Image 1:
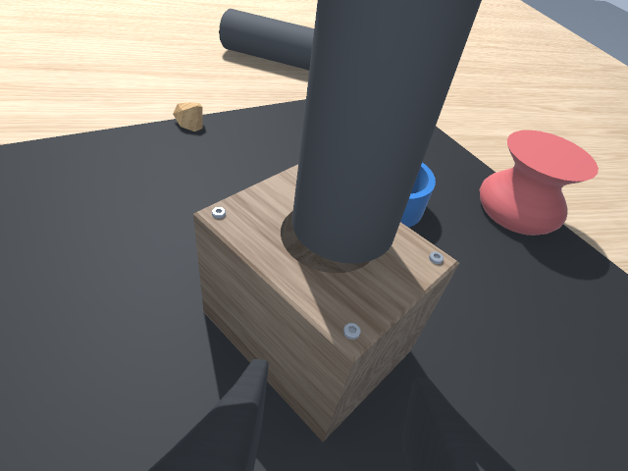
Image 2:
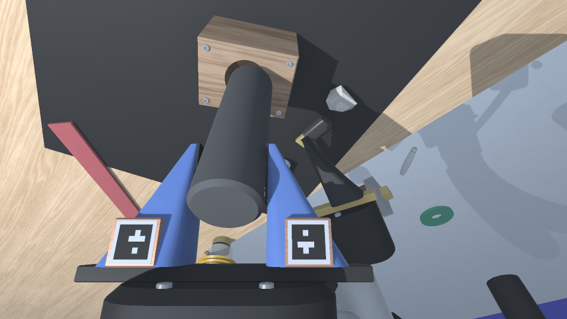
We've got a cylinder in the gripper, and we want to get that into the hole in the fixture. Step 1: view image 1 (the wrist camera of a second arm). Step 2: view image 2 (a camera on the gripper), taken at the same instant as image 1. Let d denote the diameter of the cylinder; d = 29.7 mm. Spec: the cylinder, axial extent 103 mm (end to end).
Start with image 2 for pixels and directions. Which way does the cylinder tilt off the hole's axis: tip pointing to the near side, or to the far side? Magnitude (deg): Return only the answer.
0.0°
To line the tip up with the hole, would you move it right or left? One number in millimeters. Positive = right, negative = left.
-3.7
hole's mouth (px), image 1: (329, 234)
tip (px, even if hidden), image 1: (342, 229)
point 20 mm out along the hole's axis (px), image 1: (340, 182)
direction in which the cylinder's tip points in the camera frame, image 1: [-0.12, 0.70, 0.70]
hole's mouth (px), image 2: (246, 81)
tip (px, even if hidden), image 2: (250, 85)
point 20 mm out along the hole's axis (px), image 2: (242, 95)
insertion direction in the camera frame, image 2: [0.00, -0.66, 0.75]
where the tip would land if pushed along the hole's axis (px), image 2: (251, 81)
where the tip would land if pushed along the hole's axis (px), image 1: (339, 241)
